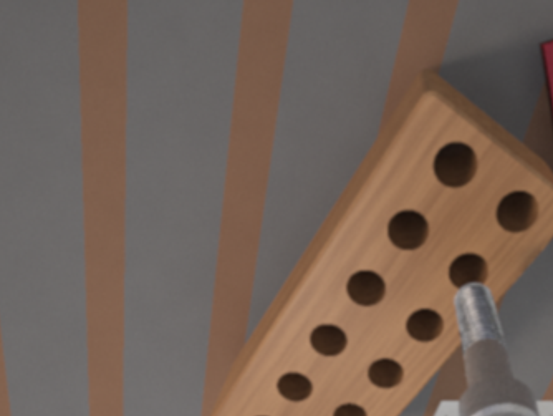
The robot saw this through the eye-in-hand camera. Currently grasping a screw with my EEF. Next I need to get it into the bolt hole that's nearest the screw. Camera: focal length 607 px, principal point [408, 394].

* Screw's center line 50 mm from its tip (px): [495, 401]
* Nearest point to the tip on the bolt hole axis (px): [473, 295]
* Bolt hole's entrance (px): [468, 271]
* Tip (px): [473, 299]
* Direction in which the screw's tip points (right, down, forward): [-0.02, -0.62, 0.78]
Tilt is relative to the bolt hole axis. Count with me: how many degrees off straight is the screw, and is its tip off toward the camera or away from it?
3 degrees, toward the camera.
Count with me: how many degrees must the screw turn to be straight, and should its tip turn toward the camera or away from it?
3 degrees, away from the camera.
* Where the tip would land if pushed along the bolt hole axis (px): [468, 275]
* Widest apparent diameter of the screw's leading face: 38 px
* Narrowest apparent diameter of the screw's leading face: 32 px
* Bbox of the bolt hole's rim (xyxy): [448, 252, 488, 290]
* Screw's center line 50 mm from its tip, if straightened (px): [493, 392]
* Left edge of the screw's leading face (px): [455, 303]
